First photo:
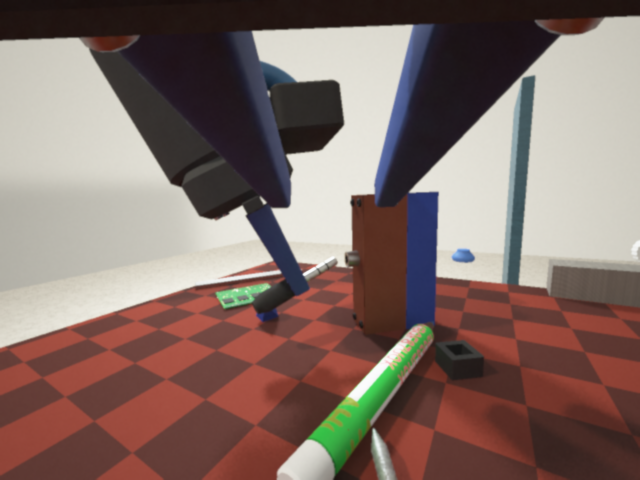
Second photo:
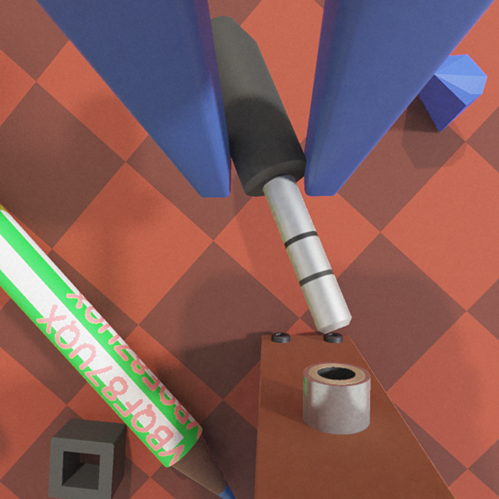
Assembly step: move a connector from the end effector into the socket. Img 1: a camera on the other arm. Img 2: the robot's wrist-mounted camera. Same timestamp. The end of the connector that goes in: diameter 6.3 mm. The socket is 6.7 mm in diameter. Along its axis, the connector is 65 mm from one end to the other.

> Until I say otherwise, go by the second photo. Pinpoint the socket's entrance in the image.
(336,373)
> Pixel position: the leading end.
(336,329)
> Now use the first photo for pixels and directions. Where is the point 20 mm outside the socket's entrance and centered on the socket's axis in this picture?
(319,261)
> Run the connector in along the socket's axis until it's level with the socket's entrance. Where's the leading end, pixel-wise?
(346,259)
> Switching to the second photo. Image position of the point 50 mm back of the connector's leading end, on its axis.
(242,93)
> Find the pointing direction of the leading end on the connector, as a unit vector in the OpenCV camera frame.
[0.33, 0.91, -0.24]
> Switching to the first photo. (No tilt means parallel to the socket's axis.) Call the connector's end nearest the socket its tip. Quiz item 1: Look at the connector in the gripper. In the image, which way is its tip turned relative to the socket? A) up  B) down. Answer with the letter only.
A
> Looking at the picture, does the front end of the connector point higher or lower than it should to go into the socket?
higher
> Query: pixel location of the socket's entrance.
(346,259)
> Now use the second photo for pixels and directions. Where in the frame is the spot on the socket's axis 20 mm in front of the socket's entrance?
(337,260)
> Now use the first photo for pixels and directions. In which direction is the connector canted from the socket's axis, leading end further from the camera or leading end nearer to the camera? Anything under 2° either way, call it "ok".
Further
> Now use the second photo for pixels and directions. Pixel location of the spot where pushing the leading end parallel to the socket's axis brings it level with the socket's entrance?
(336,373)
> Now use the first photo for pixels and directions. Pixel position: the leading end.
(335,260)
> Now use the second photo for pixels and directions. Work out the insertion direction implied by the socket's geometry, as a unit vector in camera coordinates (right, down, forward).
[0.01, 1.00, 0.10]
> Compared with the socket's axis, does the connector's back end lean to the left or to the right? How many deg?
Left, 22°
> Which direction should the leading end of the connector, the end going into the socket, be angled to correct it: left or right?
left
